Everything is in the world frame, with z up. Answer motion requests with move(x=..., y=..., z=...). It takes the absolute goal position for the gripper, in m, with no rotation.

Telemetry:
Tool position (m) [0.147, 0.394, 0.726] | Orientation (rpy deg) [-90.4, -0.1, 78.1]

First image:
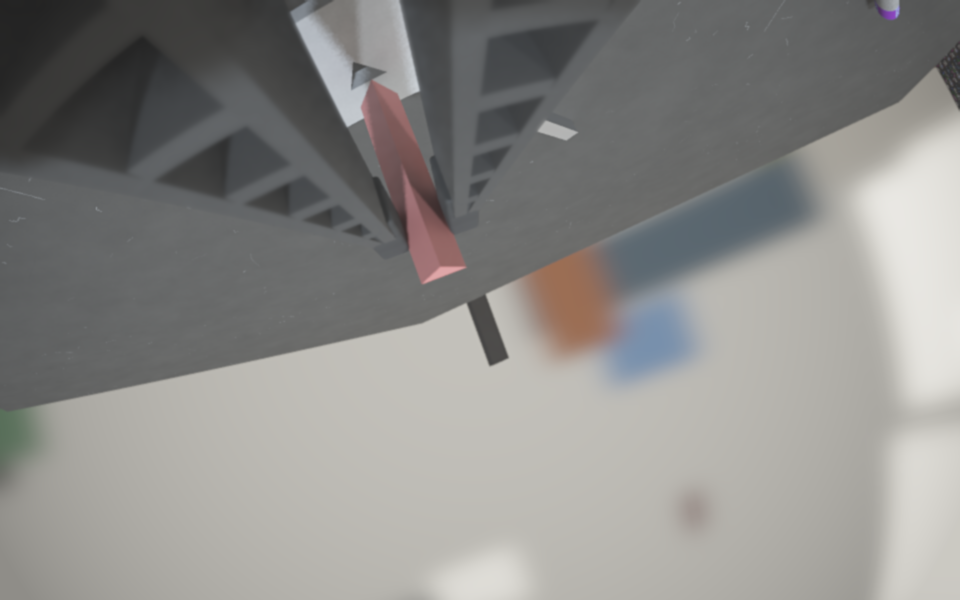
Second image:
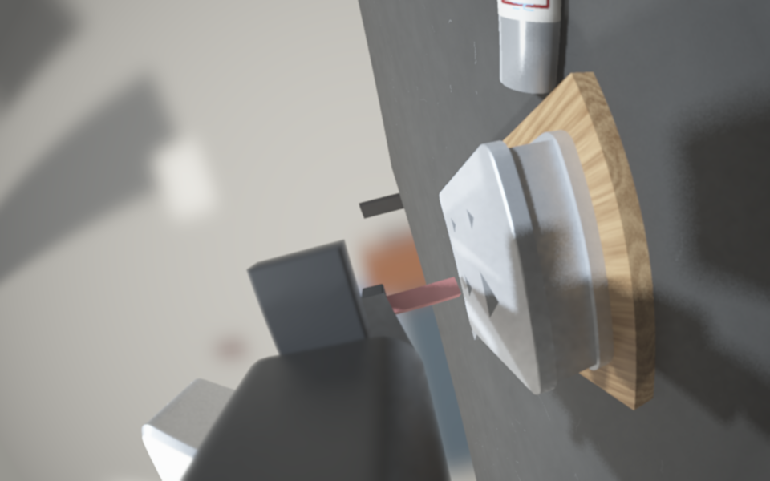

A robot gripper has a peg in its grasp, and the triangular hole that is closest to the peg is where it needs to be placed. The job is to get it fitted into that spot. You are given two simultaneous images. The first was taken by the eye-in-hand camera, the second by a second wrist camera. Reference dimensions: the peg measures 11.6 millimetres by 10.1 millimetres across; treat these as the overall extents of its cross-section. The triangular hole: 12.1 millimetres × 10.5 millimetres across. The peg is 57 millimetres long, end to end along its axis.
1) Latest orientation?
[-90.4, -0.1, 78.1]
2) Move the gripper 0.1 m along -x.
move(x=0.047, y=0.394, z=0.726)
